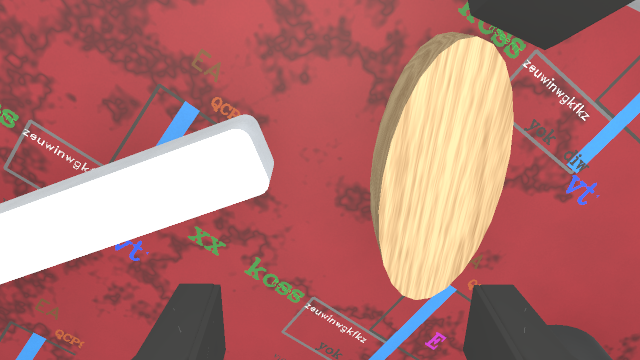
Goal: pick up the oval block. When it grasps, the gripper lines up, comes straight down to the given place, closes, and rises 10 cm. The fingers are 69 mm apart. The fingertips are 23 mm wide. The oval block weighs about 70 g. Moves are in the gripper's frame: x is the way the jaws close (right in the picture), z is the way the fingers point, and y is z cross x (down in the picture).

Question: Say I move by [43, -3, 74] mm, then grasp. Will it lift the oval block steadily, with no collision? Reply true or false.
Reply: true

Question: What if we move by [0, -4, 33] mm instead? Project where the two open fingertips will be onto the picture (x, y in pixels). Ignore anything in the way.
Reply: [240, 246] and [438, 247]

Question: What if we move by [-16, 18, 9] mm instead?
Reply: [182, 347] and [401, 347]
